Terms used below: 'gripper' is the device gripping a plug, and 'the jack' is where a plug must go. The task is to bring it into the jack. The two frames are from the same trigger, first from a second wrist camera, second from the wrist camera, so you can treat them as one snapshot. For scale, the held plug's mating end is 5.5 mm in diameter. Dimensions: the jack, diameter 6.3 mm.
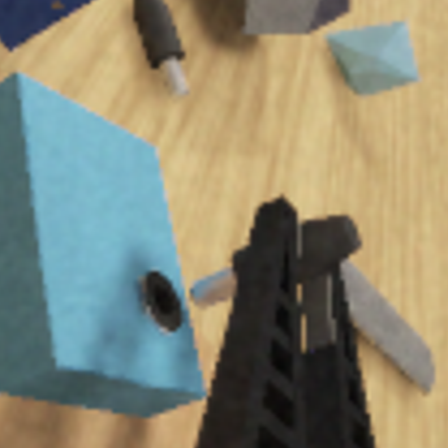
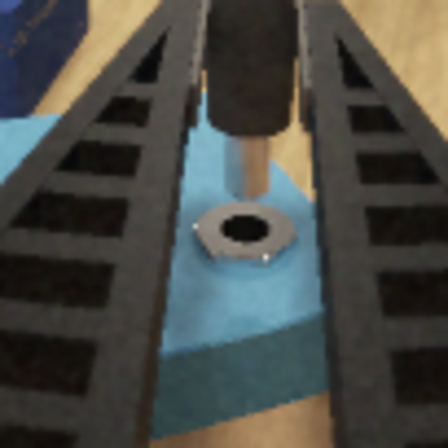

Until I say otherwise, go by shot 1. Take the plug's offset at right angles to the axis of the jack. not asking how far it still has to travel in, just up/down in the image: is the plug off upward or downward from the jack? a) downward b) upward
a

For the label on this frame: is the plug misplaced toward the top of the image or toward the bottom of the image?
Bottom

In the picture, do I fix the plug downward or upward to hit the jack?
Fix it upward in the picture.

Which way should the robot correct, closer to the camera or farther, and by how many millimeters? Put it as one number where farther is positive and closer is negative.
+2 mm

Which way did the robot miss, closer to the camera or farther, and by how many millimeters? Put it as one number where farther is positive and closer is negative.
-2 mm

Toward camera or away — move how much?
2 mm away from the camera.
